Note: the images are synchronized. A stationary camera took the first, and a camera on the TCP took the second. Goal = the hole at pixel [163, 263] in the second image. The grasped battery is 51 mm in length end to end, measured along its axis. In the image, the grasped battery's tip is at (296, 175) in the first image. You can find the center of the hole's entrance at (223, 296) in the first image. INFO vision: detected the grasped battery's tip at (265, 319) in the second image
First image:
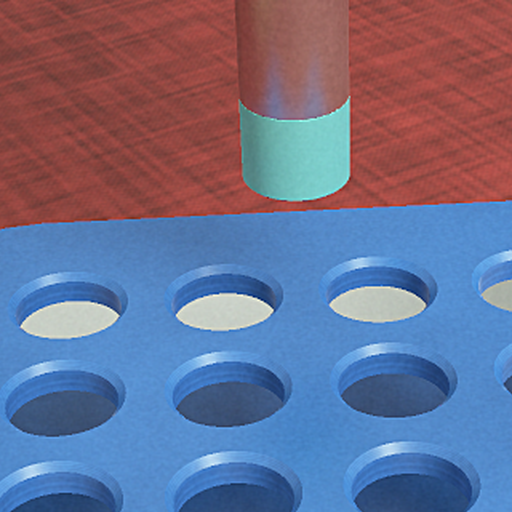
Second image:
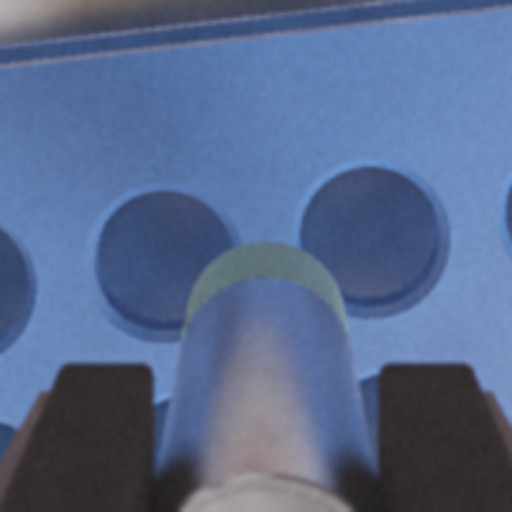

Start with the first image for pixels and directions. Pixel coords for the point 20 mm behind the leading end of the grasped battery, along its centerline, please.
(292, 36)
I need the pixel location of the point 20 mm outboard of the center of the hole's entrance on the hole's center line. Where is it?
(216, 170)
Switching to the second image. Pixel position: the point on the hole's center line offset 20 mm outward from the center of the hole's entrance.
(146, 323)
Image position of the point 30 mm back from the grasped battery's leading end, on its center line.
(266, 455)
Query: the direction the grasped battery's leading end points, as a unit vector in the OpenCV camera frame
[0.00, 0.00, 1.00]
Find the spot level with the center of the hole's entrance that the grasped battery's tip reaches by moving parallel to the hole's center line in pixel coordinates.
(265, 261)
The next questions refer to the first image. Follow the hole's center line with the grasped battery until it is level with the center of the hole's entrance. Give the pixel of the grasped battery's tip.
(299, 296)
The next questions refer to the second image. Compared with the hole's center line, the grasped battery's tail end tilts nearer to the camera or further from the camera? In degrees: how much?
0°
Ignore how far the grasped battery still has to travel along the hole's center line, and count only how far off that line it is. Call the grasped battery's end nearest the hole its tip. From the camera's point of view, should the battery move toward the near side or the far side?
Toward the far side.
